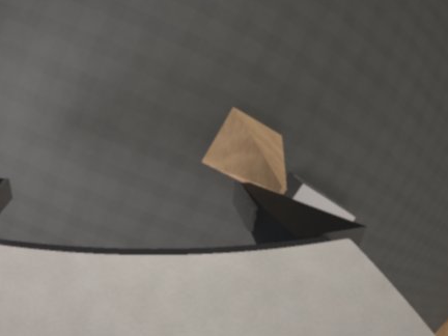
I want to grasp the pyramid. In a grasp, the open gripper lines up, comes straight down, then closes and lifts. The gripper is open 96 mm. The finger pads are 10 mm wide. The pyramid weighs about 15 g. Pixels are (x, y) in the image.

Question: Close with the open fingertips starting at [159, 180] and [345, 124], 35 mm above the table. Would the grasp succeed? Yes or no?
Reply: No
